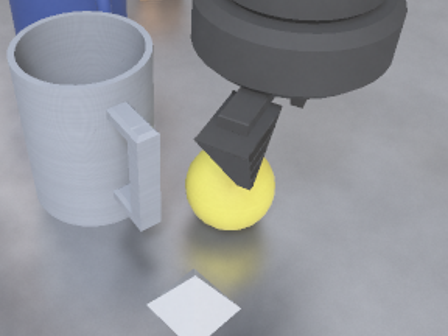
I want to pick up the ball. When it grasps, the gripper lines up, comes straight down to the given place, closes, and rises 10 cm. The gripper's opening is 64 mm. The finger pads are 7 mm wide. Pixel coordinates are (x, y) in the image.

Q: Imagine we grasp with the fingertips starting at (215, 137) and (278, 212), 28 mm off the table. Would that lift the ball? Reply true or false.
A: true
